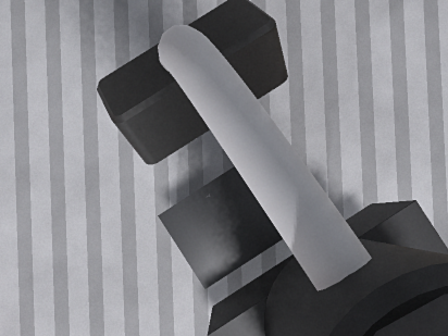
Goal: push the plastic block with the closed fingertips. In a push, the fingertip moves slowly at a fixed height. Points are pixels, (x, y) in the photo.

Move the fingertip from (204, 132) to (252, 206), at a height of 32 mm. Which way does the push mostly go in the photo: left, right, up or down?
down

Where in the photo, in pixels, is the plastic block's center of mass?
(224, 223)

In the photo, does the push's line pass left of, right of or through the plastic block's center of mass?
Right of it

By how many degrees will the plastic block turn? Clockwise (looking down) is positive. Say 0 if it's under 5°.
36
